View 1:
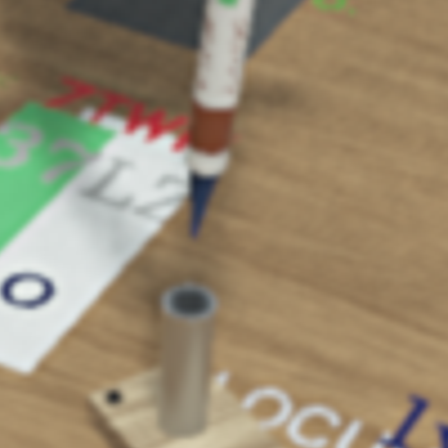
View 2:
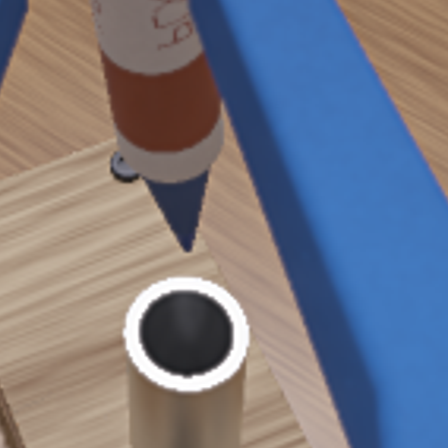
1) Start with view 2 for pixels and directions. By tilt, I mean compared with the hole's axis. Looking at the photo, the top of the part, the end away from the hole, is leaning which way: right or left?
left

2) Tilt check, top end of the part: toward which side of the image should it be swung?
Right
